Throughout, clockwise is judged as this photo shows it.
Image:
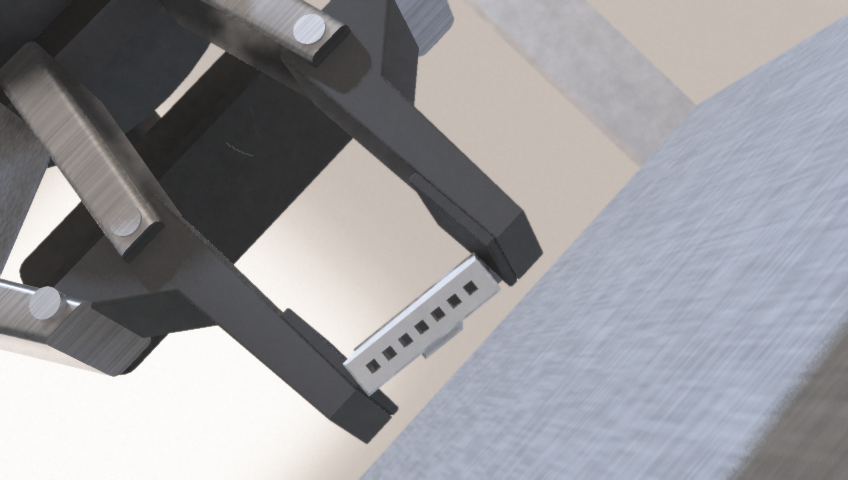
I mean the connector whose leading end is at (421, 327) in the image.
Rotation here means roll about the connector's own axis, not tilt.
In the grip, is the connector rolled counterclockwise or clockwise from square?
clockwise
